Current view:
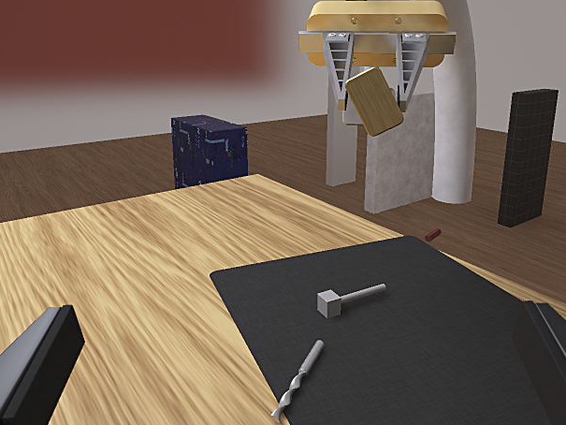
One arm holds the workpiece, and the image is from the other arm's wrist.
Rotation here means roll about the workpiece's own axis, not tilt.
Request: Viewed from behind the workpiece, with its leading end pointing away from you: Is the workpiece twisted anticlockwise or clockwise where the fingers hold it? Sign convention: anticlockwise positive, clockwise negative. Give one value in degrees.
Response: -29
